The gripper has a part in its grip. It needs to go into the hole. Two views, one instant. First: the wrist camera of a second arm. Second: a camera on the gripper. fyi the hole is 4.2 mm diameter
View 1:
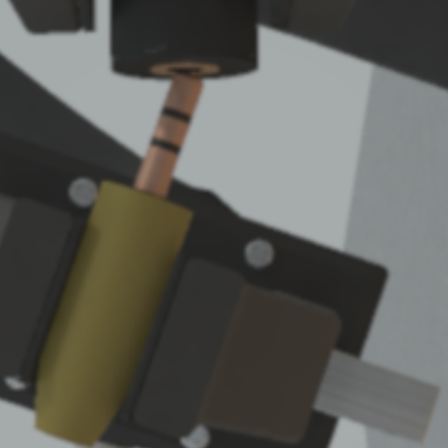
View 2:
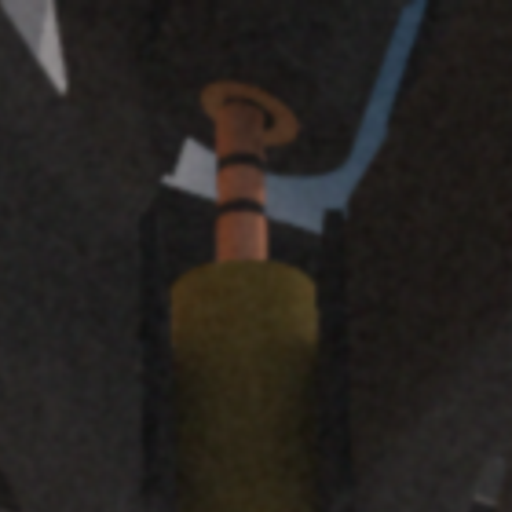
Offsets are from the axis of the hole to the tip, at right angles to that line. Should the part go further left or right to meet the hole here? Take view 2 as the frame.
right

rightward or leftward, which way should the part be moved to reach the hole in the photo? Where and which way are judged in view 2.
rightward

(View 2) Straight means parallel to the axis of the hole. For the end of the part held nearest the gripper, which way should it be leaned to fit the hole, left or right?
left

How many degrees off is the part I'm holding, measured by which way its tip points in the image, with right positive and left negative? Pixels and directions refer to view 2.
-19.7°

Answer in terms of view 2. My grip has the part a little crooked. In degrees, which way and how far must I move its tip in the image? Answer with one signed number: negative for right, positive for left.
-19.7°
